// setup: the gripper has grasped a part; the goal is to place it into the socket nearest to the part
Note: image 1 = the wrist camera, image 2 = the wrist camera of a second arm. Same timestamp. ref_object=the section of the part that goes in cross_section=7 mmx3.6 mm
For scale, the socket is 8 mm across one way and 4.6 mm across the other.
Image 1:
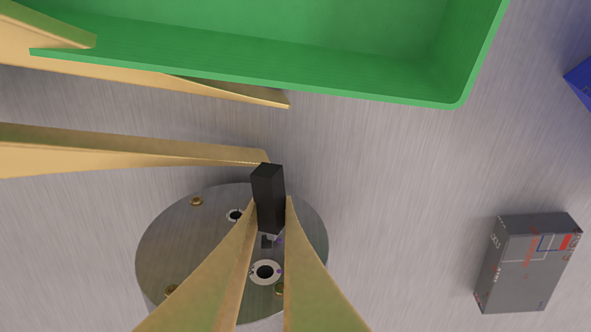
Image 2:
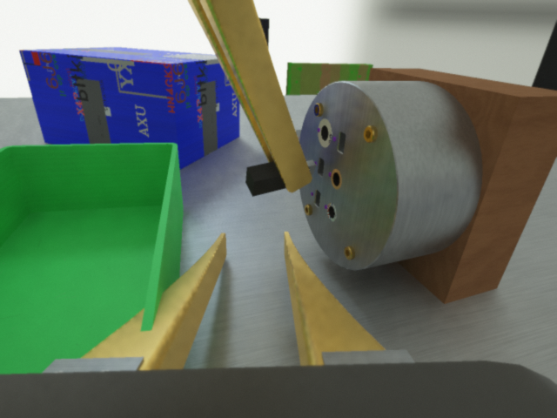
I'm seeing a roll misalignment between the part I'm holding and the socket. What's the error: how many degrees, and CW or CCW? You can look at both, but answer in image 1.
24.6° CW

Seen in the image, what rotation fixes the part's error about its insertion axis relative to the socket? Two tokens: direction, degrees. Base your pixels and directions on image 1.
anticlockwise 24.6

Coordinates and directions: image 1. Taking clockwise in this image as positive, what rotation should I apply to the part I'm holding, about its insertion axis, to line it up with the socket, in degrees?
-24.6°

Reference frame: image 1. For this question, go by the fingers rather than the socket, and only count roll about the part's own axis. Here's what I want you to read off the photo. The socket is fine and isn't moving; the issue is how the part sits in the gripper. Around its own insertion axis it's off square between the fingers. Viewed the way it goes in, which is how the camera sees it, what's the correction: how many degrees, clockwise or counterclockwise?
24.8 degrees counterclockwise

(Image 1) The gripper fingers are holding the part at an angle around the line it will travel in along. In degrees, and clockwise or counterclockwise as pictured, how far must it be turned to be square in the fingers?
24.8 degrees, counterclockwise

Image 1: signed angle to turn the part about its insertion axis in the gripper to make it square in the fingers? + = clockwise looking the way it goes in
-24.8°

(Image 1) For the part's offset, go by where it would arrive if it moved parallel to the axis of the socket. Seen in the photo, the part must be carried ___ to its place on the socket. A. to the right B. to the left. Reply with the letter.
B

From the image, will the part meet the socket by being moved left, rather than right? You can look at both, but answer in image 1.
Yes

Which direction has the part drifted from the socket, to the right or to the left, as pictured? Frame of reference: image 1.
It has drifted to the right.

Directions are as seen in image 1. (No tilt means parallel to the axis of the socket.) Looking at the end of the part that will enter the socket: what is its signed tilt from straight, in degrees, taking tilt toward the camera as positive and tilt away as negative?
5.9°

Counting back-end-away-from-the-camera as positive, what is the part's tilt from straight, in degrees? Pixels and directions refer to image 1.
5.9 degrees

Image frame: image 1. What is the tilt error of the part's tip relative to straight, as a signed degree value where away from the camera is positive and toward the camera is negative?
-5.9°

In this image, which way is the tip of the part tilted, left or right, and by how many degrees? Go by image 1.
Right, 3.3 degrees

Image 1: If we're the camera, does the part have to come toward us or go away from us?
toward us

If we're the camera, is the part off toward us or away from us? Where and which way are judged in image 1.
away from us
